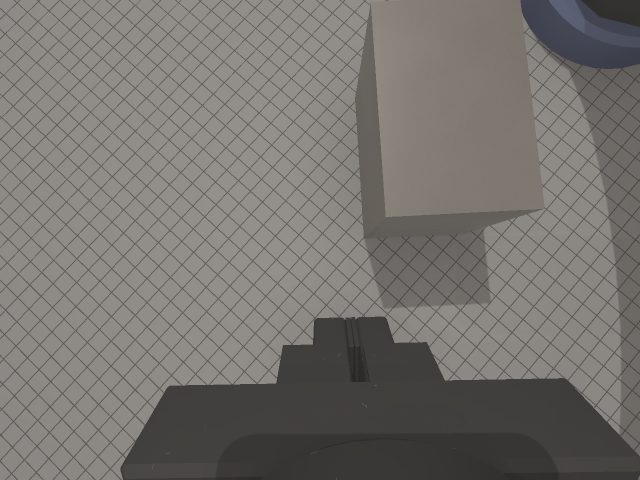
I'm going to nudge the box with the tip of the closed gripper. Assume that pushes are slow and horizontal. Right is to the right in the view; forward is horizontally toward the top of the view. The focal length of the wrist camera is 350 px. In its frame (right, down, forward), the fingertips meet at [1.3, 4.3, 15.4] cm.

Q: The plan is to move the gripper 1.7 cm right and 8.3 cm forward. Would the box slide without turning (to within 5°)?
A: No
